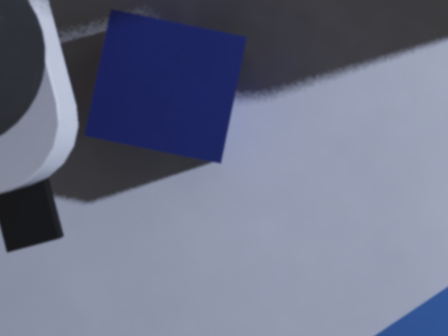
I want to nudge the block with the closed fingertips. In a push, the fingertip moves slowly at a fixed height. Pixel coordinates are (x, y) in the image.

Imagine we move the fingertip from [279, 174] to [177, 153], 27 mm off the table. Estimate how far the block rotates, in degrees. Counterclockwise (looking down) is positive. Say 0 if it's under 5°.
-30
